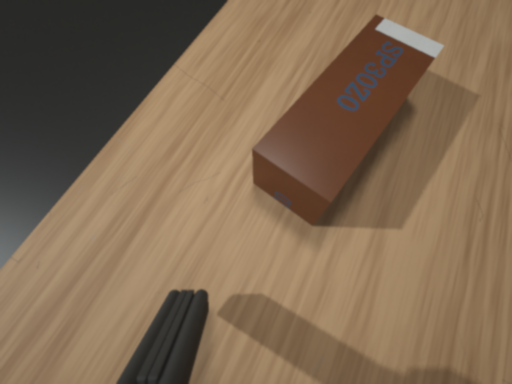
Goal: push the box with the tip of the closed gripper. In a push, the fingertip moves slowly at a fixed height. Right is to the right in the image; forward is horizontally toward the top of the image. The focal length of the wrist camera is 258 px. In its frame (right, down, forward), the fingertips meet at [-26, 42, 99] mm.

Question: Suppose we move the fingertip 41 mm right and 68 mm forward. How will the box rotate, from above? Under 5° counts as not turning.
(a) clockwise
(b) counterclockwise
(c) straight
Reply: a

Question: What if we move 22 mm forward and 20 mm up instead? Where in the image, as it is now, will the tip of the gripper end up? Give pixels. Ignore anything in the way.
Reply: [181, 232]
